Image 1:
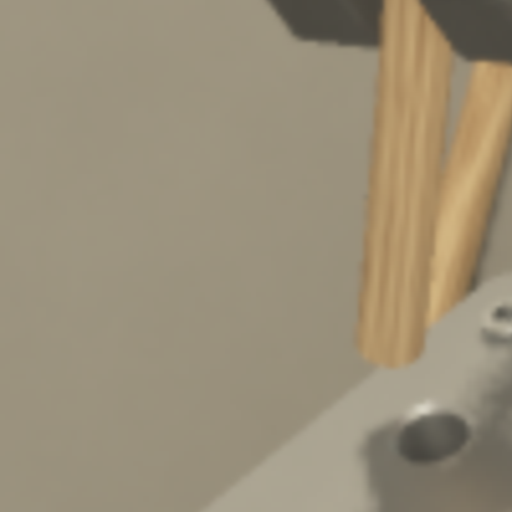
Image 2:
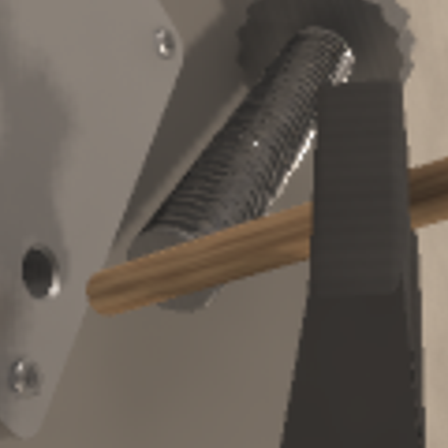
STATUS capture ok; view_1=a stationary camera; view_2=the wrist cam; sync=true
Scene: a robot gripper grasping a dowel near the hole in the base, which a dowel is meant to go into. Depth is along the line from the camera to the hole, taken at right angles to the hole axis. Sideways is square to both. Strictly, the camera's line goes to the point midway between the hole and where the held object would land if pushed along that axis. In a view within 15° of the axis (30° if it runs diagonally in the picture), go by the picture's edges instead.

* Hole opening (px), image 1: (430, 432)
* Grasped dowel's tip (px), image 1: (390, 342)
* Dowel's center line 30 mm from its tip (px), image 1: (413, 88)
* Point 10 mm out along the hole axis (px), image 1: (397, 344)
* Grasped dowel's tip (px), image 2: (105, 293)
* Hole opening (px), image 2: (41, 273)
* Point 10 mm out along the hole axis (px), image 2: (115, 261)
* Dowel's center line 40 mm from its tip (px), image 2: (369, 212)
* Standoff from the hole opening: 7.2 mm
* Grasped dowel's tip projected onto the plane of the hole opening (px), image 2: (53, 300)
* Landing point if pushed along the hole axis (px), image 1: (414, 405)
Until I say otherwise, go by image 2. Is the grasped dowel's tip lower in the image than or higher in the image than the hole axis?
Lower
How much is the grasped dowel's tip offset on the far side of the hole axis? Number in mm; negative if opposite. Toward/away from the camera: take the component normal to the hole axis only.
1.4
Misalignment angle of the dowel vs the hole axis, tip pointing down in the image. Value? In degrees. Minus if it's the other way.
5.9
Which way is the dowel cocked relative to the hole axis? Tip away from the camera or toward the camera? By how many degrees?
Away, 18.2°
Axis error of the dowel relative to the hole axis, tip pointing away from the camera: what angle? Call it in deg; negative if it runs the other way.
18.2
